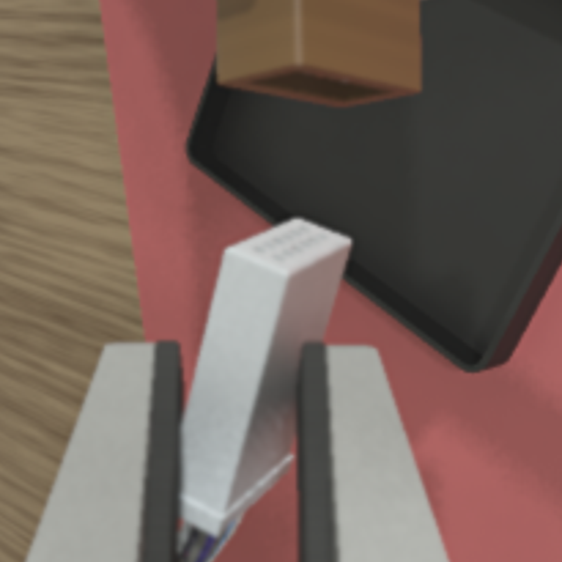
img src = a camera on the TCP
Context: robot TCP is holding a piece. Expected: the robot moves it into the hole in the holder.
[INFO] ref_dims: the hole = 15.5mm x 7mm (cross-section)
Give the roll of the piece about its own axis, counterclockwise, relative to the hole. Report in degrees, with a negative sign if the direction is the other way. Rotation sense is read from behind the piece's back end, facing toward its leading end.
-19
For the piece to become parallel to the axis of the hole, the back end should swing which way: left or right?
Right
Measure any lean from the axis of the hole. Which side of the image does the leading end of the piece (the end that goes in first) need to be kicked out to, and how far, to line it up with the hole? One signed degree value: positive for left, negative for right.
16°
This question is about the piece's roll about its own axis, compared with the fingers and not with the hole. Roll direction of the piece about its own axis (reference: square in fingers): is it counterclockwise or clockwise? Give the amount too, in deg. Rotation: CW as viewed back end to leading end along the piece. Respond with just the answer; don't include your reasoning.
Counterclockwise, 28 deg
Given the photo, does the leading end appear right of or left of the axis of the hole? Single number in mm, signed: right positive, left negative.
-3.2
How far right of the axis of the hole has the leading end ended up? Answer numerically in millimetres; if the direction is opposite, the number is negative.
-3.2
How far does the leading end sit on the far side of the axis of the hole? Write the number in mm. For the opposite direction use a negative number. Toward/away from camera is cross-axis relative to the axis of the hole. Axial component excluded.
-6.3
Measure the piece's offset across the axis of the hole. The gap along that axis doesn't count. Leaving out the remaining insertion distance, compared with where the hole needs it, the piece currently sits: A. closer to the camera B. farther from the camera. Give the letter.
A
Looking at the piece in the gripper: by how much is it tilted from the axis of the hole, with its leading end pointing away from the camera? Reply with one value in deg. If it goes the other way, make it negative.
-23
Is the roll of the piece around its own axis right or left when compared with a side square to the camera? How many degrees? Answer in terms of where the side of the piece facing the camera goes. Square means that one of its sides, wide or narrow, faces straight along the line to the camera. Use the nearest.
Left, 21 deg
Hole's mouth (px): x=322, y=87
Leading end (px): x=292, y=242
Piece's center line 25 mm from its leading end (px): x=233, y=461
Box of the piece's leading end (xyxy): [226, 216, 352, 273]
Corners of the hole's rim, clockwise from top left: x=244, y=82, x=297, y=70, x=396, y=92, x=343, y=102
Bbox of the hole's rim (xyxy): [244, 70, 396, 102]
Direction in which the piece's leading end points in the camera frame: [0.23, -0.90, -0.37]
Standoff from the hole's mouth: 16.1 mm
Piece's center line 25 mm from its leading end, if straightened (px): x=297, y=505
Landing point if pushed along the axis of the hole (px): x=289, y=74
